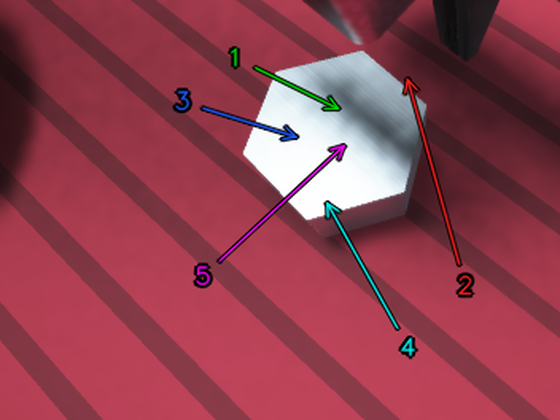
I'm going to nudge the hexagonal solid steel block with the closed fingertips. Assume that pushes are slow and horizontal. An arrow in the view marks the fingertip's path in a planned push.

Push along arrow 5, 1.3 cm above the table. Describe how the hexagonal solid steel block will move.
It slides along with almost no turn.
